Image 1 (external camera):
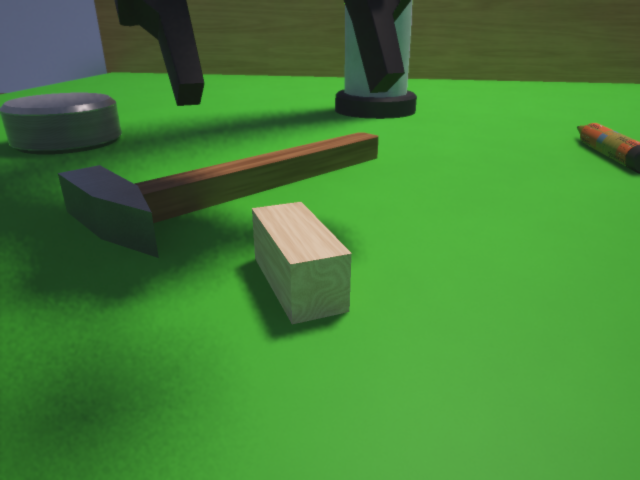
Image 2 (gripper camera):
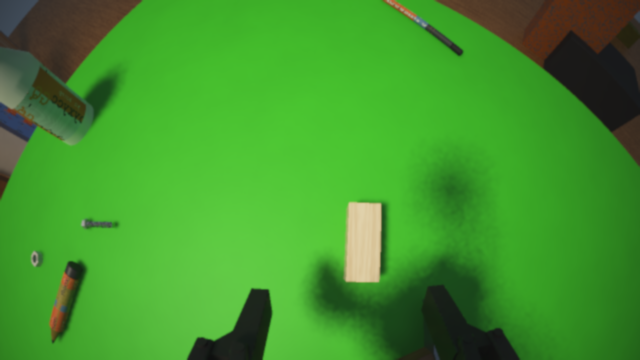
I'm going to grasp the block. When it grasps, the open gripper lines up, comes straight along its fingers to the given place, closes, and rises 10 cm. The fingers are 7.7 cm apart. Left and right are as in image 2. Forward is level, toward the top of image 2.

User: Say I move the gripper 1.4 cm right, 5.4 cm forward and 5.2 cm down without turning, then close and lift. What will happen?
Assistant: It's held firmly, and lifts cleanly.

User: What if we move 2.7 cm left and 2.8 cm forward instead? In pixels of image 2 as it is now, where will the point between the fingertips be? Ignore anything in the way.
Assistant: [294, 247]

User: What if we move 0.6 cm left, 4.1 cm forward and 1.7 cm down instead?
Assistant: [336, 225]

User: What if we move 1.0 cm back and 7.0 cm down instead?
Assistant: [341, 301]

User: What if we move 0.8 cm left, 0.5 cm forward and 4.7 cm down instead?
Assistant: [330, 285]
